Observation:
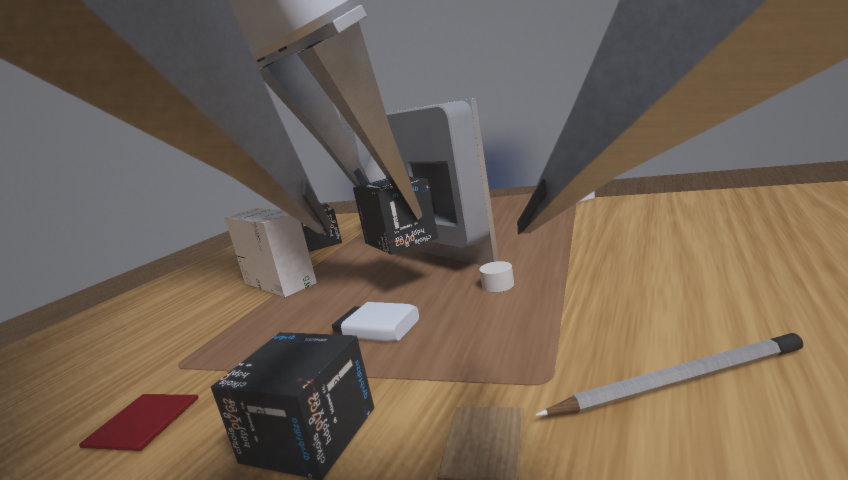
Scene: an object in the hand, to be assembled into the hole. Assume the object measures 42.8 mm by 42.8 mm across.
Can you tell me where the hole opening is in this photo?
[431, 193]
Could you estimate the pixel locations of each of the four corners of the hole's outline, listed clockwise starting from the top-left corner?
[408, 164], [445, 163], [455, 224], [419, 219]
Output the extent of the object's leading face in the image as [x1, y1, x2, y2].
[398, 174, 438, 238]
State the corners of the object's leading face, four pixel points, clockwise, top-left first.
[398, 174], [427, 178], [438, 238], [409, 228]
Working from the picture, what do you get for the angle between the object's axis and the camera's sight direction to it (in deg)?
63
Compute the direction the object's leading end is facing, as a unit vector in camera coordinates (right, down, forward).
[0.84, -0.30, 0.45]
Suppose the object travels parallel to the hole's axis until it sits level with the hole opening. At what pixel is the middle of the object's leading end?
[433, 200]
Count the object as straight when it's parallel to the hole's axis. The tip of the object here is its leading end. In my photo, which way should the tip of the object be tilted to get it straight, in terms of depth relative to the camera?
Away from the camera
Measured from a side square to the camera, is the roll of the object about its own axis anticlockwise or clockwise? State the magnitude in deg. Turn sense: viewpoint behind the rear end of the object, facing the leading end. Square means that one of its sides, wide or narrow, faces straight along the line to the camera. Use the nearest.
15° clockwise
